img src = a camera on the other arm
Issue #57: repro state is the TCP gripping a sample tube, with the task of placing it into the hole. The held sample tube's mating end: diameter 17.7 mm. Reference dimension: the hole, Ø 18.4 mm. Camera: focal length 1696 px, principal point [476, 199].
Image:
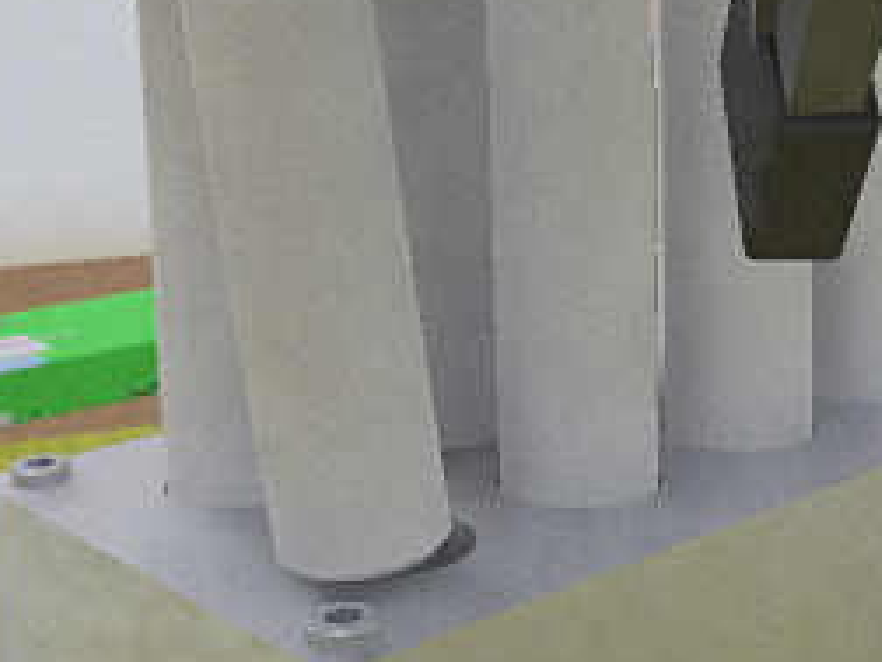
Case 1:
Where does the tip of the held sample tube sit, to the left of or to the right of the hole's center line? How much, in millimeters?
Left, 2.3 mm
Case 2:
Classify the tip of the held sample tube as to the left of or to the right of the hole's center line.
Left
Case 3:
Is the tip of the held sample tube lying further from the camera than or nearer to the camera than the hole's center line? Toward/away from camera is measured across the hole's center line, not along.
Nearer
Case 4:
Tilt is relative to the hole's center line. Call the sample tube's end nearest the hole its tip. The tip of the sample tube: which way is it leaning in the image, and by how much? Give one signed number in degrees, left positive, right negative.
-7°
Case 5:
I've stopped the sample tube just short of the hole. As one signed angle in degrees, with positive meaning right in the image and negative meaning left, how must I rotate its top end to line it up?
7°
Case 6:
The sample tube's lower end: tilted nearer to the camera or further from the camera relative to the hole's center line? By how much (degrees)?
Further, 1°
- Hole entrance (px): [388, 541]
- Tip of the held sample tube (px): [365, 547]
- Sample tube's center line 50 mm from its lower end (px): [284, 52]
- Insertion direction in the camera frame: [0.03, 0.98, 0.17]
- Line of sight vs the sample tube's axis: 68°
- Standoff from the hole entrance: 1.0 mm
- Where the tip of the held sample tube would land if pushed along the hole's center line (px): [366, 557]
